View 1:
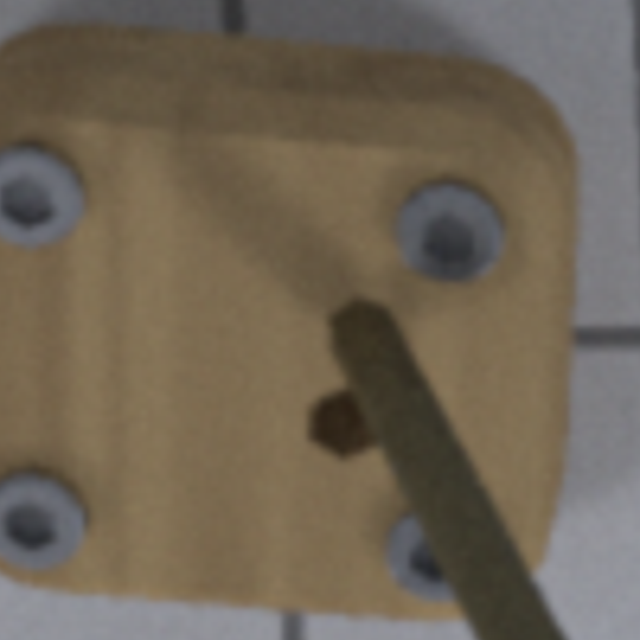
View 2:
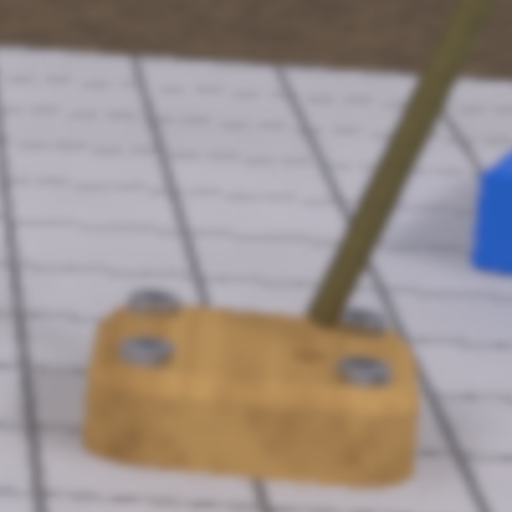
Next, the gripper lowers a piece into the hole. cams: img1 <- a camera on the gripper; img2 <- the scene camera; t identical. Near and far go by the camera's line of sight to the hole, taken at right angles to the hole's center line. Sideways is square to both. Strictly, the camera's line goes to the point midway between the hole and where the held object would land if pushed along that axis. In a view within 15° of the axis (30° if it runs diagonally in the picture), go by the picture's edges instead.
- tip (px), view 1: [359, 326]
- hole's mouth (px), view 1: [344, 424]
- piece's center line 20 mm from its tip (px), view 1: [455, 512]
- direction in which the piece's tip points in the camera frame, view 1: [-0.38, -0.46, 0.81]
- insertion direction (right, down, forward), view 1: [-0.04, -0.45, 0.89]
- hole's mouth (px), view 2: [309, 356]
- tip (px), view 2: [319, 323]
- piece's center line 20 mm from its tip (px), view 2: [408, 140]
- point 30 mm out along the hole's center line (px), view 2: [336, 46]
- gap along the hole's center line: 1.6 mm
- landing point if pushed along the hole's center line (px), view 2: [317, 340]
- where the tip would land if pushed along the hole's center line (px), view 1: [363, 313]

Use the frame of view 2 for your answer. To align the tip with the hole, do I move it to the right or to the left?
left

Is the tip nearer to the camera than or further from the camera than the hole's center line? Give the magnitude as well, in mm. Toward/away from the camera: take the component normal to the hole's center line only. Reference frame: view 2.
6.2 mm further

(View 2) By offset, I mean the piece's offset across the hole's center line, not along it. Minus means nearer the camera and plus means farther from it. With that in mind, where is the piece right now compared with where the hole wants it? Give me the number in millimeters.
+6.2 mm

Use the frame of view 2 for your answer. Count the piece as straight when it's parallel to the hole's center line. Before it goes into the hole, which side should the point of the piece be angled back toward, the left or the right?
It should be angled back toward the right.

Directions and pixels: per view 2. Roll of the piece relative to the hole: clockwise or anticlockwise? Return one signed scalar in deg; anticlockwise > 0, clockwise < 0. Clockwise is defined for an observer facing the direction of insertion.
8

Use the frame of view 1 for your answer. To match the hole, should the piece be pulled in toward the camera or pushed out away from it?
Pushed out

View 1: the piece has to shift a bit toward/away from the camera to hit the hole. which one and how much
away, 6.2 mm
